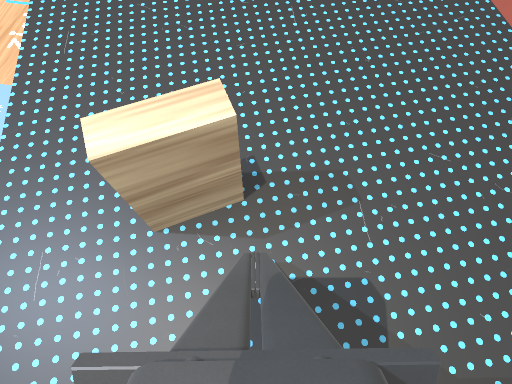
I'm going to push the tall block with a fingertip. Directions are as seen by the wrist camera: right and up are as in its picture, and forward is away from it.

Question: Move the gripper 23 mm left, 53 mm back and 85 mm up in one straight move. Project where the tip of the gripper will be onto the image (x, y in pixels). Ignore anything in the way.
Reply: (191, 53)

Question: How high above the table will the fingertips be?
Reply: 100 mm

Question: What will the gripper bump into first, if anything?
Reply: The tall block
